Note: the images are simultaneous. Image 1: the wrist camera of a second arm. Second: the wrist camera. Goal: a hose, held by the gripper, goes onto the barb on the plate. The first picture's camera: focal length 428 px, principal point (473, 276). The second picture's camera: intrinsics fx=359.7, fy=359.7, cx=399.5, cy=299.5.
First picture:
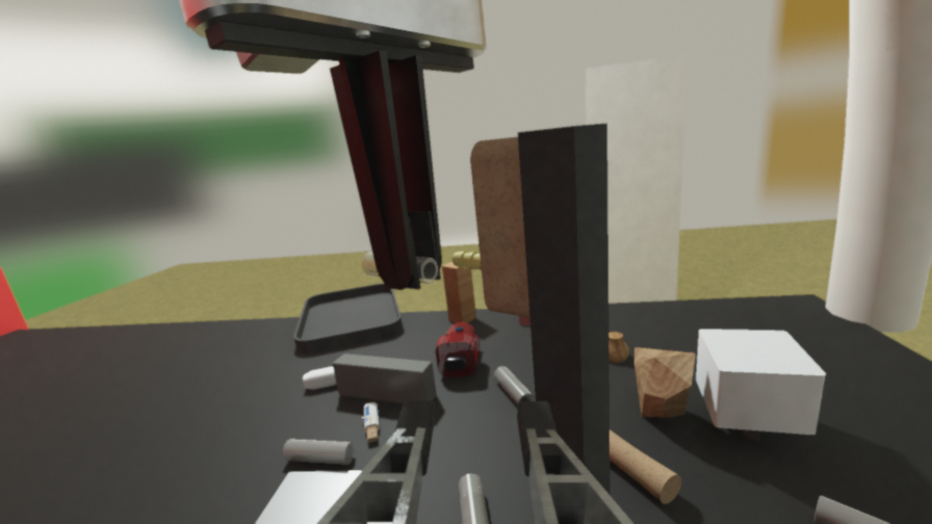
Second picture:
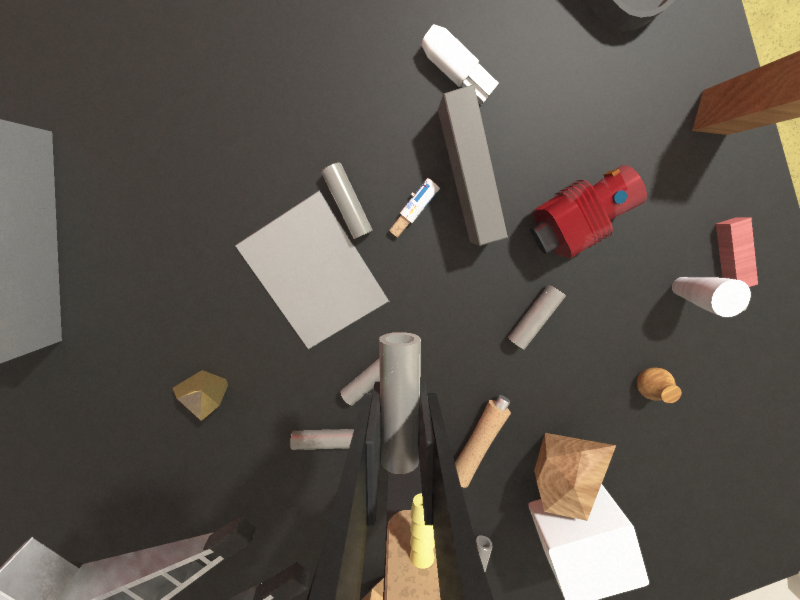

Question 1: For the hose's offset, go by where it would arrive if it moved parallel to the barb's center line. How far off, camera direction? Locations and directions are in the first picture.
5 mm too close to the camera.
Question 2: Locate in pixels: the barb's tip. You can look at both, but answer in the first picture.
(456, 259)
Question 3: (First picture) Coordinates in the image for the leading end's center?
(429, 270)
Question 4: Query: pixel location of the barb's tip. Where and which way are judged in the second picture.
(423, 500)
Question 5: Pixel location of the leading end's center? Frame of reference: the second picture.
(399, 461)
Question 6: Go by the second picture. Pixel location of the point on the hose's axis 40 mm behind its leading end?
(399, 343)
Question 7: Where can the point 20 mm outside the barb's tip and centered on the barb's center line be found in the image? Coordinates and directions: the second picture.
(424, 445)
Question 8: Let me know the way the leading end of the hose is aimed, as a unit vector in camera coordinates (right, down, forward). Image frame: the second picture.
[0.00, 0.97, 0.23]
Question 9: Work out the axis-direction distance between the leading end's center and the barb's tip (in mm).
11 mm
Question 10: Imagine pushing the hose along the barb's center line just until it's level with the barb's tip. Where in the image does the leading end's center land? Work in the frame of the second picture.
(399, 490)
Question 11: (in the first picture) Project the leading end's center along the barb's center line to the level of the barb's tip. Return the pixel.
(447, 272)
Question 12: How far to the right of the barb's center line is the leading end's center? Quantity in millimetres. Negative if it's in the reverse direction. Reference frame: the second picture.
-7
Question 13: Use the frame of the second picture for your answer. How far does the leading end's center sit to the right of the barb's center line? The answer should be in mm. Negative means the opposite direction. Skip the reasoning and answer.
-7
